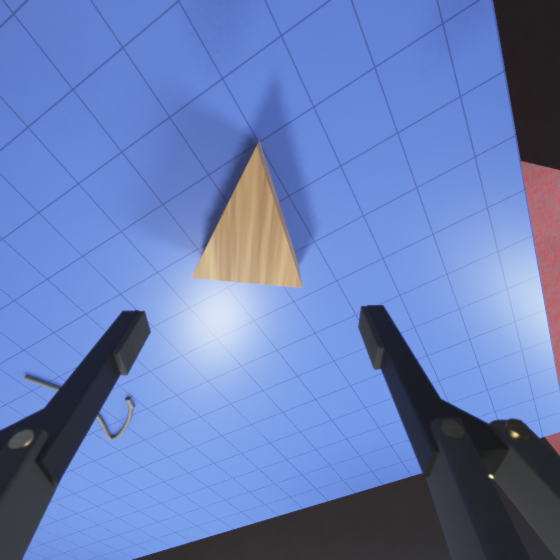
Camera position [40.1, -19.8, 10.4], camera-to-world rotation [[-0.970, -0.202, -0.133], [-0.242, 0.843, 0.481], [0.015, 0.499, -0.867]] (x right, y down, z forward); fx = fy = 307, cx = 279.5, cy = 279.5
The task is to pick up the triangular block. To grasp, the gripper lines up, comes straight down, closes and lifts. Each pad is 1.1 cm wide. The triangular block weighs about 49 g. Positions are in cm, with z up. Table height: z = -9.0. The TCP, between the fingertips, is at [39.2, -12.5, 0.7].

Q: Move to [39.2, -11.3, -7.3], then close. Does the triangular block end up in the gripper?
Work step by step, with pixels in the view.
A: Open fingertips: [192, 258] and [323, 255]
Their height above the table: 1.7 cm
Way in: clear.
The fingers overlap it by 1.3 cm from their tips.
Width at the pads: 6.1 cm
Once gripped, the pads press on it about 25° from head-on.
Weight: about 49 g
Center of mass: [251, 234], 1.5 cm horizontally from the middle of where it's gripped
The pads can hold that.
Answer: Yes.
